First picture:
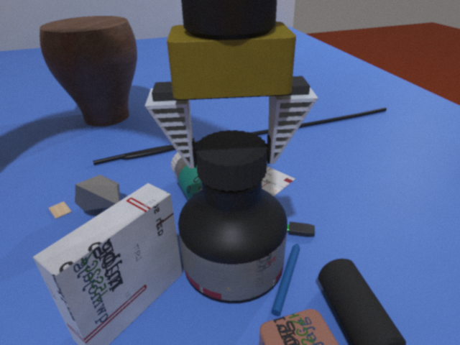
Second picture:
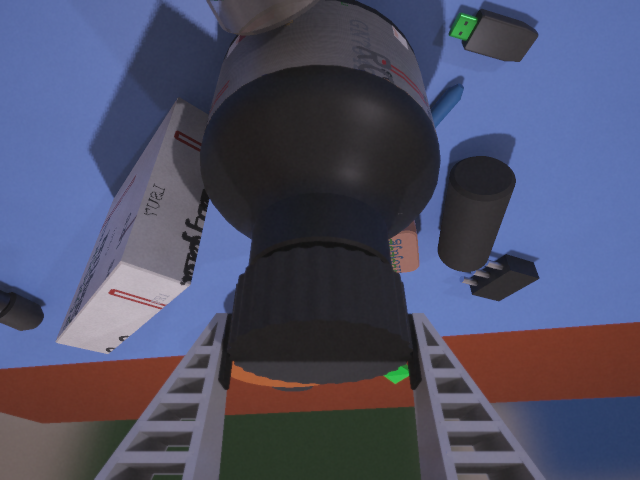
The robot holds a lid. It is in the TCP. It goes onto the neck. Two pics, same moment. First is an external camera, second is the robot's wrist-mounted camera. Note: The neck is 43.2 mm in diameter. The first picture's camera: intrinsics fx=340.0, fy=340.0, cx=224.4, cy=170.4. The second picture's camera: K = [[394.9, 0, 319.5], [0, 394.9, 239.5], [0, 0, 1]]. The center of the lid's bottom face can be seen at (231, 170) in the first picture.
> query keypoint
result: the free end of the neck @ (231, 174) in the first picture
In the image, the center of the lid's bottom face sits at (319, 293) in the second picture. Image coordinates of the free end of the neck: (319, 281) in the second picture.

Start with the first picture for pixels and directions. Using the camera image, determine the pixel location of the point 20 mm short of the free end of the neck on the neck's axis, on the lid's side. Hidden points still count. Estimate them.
(231, 150)
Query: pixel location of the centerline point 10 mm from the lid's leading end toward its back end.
(231, 158)
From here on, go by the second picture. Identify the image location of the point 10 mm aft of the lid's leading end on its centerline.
(319, 325)
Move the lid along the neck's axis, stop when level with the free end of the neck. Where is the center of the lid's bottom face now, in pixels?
(320, 281)
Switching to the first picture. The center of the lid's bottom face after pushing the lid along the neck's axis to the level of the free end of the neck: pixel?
(231, 174)
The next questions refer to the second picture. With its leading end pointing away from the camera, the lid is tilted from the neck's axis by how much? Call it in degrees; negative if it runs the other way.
0
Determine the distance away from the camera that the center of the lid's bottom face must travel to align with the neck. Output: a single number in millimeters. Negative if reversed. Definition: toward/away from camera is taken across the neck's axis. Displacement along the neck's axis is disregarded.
-0.3
